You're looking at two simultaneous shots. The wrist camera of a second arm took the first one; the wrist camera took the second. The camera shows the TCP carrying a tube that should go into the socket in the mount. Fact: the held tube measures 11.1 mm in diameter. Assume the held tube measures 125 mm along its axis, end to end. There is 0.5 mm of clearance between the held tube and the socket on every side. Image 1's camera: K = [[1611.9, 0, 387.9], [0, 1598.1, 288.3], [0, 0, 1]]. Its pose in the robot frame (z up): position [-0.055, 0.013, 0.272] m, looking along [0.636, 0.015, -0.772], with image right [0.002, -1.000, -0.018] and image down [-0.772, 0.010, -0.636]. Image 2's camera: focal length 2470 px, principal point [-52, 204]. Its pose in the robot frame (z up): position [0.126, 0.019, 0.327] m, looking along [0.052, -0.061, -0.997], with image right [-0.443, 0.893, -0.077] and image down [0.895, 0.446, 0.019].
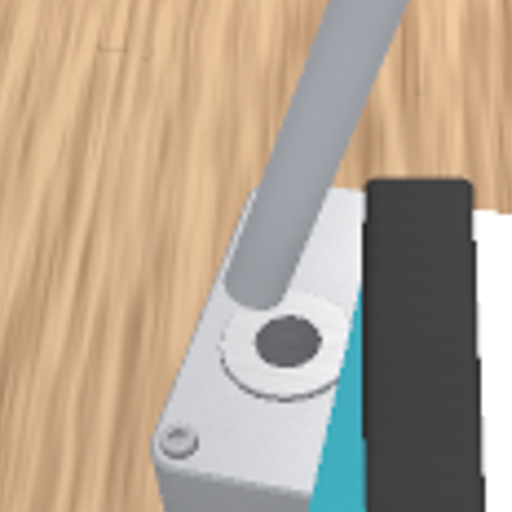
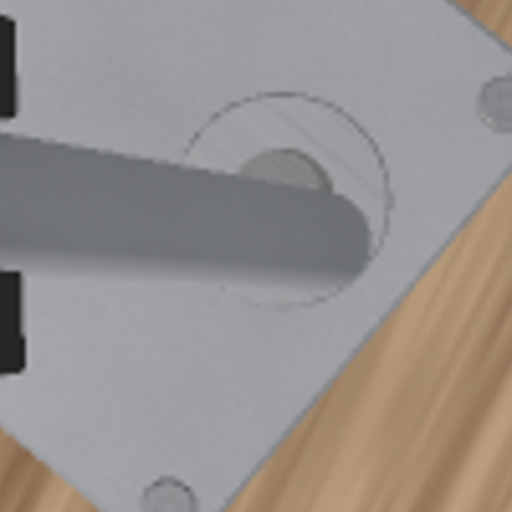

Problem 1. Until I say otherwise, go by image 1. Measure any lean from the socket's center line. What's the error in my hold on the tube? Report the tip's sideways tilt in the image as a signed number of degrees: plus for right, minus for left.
-20°
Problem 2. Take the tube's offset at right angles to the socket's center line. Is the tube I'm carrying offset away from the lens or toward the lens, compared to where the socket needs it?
It's offset away from the lens.
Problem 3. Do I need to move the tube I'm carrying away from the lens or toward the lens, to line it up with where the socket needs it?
I need to move it toward the lens.
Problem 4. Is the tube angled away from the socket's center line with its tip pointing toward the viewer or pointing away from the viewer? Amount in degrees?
toward, 3 degrees
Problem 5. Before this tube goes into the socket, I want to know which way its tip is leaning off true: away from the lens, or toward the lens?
Toward the lens
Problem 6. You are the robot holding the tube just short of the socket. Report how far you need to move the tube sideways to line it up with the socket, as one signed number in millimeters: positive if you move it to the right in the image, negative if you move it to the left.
+5 mm
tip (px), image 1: [254, 287]
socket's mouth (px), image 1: [287, 341]
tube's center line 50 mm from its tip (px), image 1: [340, 72]
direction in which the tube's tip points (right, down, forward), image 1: [-0.32, 0.67, 0.67]
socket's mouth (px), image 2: [281, 200]
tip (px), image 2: [322, 242]
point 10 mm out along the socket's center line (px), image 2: [287, 202]
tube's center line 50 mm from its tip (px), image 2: [168, 224]
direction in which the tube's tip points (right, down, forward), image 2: [0.42, 0.05, 0.91]
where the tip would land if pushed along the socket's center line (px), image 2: [313, 238]
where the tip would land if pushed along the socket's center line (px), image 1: [260, 332]
